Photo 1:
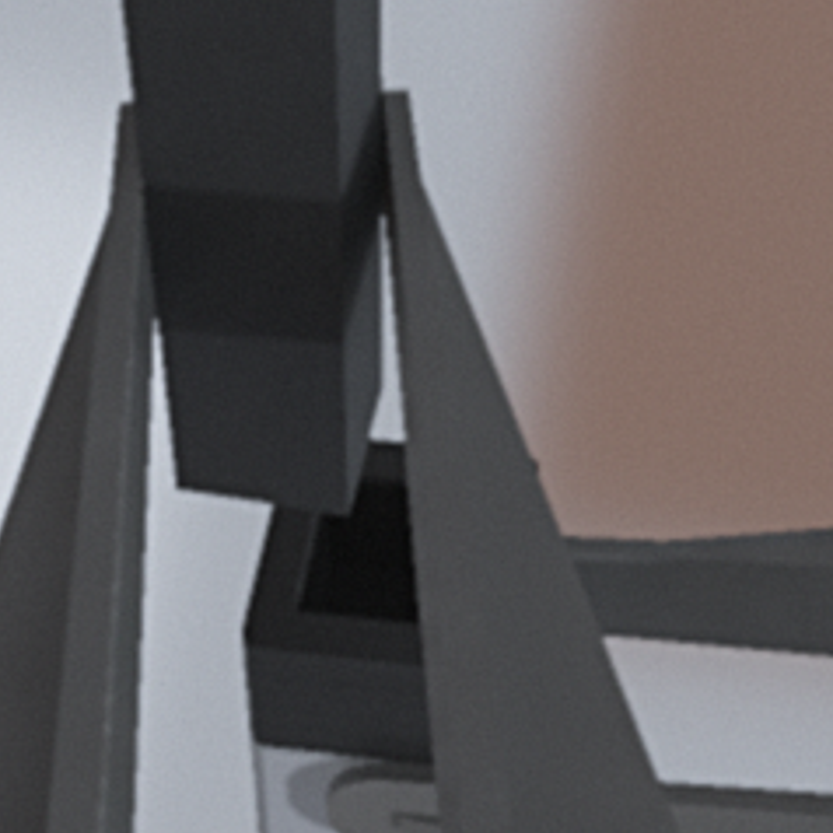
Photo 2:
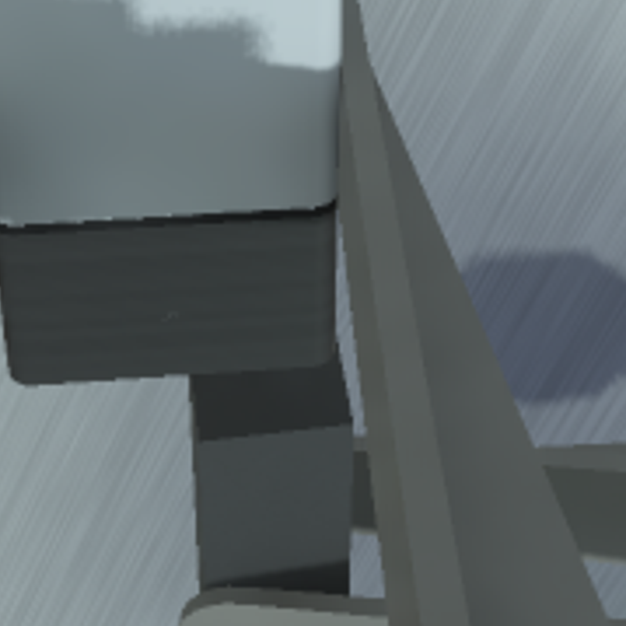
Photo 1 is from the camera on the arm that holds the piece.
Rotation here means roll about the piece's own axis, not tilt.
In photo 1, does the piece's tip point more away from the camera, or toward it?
Away
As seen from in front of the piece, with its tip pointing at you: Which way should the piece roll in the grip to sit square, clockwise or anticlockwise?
Clockwise
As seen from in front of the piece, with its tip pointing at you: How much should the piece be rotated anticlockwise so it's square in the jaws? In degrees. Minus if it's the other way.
-15
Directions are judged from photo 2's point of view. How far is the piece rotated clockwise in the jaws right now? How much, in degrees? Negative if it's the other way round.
-15
